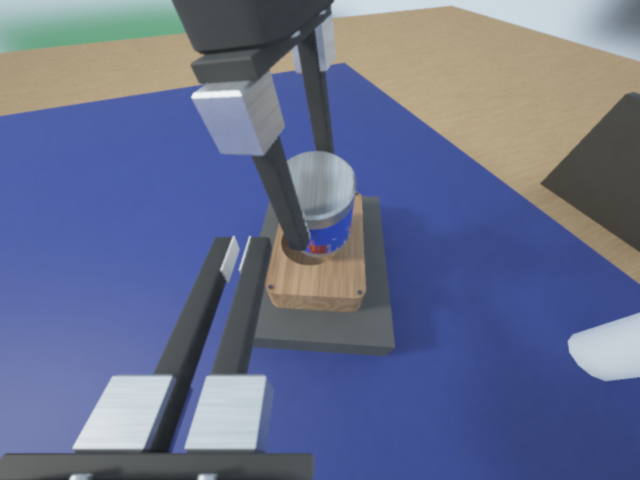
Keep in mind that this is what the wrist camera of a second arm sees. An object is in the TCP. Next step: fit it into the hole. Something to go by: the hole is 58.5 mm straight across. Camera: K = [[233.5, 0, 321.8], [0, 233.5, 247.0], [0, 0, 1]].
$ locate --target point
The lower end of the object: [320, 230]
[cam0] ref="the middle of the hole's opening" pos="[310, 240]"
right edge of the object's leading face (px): [347, 229]
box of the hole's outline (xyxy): [281, 218, 339, 265]
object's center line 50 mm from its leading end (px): [316, 200]
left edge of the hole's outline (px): [281, 241]
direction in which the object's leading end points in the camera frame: [0.05, 0.38, 0.92]
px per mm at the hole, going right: 1.0
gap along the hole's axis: 15.7 mm
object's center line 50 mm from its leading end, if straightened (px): [320, 189]
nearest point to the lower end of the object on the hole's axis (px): [309, 230]
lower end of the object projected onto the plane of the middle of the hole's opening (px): [320, 240]
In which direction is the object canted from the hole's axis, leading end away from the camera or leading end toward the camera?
away
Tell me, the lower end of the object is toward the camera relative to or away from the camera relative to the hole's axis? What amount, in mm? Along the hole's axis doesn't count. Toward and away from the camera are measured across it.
toward, 0.8 mm
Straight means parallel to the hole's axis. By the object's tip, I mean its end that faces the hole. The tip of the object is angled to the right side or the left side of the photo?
It is angled to the right side.
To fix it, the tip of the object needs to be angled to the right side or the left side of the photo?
It needs to be angled to the left side.
